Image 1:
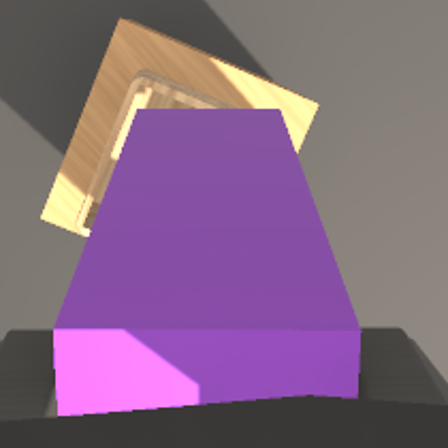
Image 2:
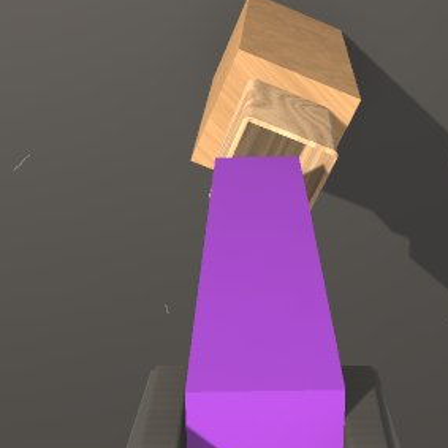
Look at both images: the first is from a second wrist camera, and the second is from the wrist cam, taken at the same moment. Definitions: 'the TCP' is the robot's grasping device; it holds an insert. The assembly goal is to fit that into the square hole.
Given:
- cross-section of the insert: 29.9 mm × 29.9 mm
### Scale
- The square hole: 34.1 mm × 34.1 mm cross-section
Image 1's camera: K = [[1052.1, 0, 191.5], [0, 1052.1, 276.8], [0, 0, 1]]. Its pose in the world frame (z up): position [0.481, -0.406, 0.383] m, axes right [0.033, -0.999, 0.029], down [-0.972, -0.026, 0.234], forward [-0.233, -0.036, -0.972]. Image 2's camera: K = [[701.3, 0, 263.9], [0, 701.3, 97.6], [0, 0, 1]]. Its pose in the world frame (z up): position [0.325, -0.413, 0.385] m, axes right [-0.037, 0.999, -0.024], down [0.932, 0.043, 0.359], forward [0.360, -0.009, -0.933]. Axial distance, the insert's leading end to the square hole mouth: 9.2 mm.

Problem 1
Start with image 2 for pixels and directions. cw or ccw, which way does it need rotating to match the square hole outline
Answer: cw
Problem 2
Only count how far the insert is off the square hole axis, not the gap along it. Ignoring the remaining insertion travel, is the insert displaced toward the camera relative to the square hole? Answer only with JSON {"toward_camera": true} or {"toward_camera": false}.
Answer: {"toward_camera": false}
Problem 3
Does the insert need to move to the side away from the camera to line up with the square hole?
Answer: No
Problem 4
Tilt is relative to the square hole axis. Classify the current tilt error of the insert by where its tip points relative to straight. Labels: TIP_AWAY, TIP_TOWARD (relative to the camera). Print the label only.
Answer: TIP_AWAY
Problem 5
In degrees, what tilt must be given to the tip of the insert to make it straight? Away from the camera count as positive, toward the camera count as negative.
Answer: -5°
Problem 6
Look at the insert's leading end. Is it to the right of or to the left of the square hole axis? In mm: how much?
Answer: Left, 5.4 mm
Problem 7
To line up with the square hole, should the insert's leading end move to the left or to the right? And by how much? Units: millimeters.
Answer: Right, 5.4 mm
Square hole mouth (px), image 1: (181, 186)
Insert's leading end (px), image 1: (208, 178)
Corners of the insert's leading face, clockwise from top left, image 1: (136, 108), (280, 108), (276, 245), (139, 245)
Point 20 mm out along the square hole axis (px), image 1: (183, 200)
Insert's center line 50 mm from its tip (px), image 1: (207, 248)
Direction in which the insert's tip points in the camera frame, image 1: [0.02, -0.32, 0.95]
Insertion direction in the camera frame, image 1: [-0.03, -0.23, 0.97]
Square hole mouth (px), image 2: (272, 176)
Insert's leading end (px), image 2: (257, 195)
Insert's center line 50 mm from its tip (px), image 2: (259, 264)
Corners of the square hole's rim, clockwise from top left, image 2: (248, 121), (333, 155), (296, 228), (213, 197)
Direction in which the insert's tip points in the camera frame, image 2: [-0.02, -0.27, 0.96]
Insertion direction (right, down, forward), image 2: [0.02, -0.36, 0.93]
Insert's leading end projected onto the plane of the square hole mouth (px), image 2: (258, 183)
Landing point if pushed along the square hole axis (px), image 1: (206, 172)
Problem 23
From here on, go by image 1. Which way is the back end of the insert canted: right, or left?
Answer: It's canted left.
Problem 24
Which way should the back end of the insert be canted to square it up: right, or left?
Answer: It should be canted right.
